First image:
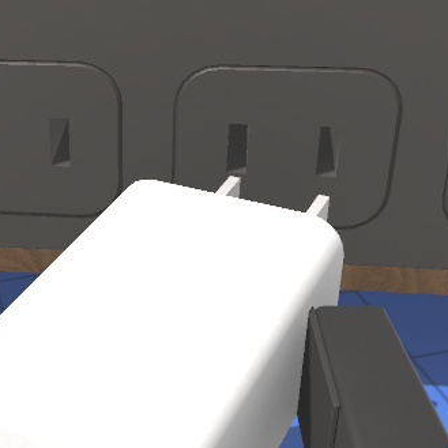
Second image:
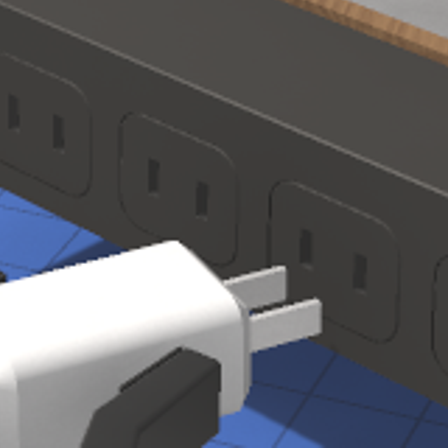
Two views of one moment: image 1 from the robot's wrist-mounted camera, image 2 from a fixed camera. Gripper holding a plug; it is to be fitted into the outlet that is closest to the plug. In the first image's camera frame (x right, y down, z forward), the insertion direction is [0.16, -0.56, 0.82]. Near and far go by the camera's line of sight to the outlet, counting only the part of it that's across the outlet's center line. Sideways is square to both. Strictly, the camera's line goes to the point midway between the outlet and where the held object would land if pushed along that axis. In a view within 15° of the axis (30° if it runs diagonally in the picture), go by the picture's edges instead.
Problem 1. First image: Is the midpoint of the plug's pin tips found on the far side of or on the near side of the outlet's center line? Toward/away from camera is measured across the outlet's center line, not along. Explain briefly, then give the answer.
The first image: tip at (278, 204), outlet at (282, 150)
The second image: tip at (302, 298), outlet at (332, 261)
Let g be the gap along the axis, d the offset away from the first image's camera, and s the offset to the right in the first image
s ≈ -0.8 mm
In the first image it looks 7.4 mm out along the axis: 0.43 g + 0.9 d + 0.01 s = 7.4
In the second image it looks 7.9 mm out along the axis: 0.74 g + 0.39 d - 0.54 s = 7.9
Solving: g = 7.7 mm, d = 4.6 mm
Final answer: far side

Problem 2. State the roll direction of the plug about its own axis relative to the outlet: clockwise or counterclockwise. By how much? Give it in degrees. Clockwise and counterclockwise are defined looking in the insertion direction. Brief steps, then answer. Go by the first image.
Across its tip, its midline runs from (230, 194) to (328, 215)
Matched to the outlet, that would run from (230, 194) to (328, 215)
So it's rolled about 0°
Final answer: 0°

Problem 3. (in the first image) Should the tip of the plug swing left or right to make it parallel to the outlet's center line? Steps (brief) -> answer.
Tip at (278, 204)
50 mm back along its center line: (116, 419)
If it were straight, that would be at (283, 443)
The difference has a component of 167.8 px left
At about 9.75 px/mm, that's 167.8 / 9.75 = 17.2 mm
Its tail end leans asin(17.2 / 50) = 20° that way, so its tip points right
Final answer: left

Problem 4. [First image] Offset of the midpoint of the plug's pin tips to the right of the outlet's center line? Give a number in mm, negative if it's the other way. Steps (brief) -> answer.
Tip at (278, 204), outlet at (282, 150)
Gap along the axis ≈ 7.5 mm
Pushed straight in, it lands at (277, 179)
Its miss has a component of 5.9 px left
Scale that way ≈ 7.12 px/mm
Offset = 5.9 / 7.12 = 0.8 mm
Final answer: -0.8

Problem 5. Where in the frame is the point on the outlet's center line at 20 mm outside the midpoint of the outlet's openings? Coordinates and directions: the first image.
(284, 219)

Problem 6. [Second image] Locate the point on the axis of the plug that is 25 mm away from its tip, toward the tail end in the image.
(177, 332)

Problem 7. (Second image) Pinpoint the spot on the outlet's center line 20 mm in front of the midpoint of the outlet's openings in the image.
(258, 301)

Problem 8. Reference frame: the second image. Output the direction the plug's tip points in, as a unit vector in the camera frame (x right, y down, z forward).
[0.90, -0.16, 0.41]

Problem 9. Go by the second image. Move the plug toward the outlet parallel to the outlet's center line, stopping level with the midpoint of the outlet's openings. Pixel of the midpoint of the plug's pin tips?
(330, 283)

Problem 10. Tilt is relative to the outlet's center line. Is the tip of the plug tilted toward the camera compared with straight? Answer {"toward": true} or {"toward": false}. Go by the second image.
{"toward": true}
